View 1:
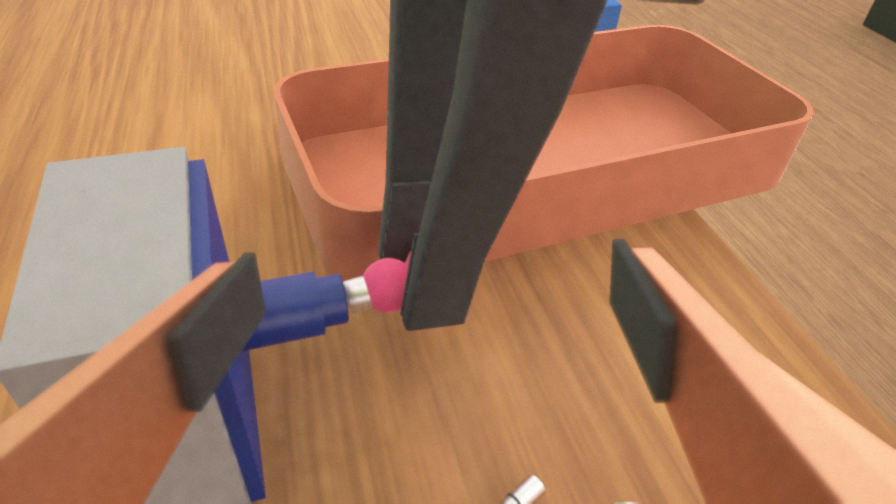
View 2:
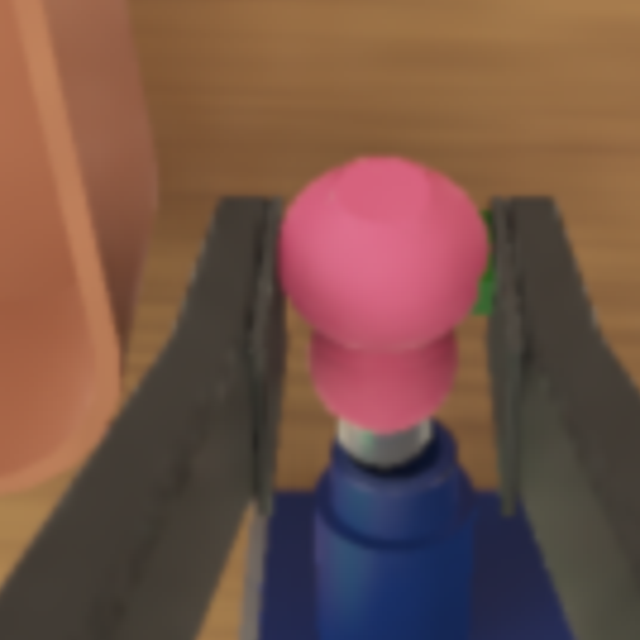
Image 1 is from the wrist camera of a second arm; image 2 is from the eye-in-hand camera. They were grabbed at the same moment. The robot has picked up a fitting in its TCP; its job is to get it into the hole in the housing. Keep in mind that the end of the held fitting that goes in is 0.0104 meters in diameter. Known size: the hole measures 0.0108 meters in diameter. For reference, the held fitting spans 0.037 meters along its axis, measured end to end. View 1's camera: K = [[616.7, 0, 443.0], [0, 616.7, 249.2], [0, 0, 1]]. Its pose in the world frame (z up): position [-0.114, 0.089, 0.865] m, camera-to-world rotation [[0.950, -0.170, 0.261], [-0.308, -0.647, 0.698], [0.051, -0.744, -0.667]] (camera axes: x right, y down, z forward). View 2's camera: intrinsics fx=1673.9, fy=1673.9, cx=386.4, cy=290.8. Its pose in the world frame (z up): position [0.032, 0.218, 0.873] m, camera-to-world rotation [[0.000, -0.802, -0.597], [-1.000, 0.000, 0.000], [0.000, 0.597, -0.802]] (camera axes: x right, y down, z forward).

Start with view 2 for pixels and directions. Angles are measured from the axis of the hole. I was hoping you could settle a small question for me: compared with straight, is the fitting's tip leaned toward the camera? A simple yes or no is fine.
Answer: No

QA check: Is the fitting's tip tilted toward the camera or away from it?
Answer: The tip is tilted 9.1° away from the camera.

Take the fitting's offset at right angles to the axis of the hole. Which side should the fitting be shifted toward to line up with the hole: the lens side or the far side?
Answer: the lens side

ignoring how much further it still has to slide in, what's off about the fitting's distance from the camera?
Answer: it's too far

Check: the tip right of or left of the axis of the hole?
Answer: left

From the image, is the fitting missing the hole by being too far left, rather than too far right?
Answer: Yes

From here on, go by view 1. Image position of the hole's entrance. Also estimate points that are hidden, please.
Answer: (343, 298)

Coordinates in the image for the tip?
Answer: (347, 298)

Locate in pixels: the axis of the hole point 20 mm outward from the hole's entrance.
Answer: (408, 285)

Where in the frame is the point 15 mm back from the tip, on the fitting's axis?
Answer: (395, 283)

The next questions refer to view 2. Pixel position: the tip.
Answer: (383, 431)

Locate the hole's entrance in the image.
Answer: (394, 448)

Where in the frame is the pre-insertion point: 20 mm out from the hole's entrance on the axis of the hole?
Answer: (395, 309)

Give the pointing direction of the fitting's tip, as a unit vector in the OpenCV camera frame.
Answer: [0.00, 0.70, 0.72]

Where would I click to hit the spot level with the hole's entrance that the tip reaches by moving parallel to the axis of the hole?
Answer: (383, 438)

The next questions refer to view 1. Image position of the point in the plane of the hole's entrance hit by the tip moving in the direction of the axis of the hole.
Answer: (343, 298)
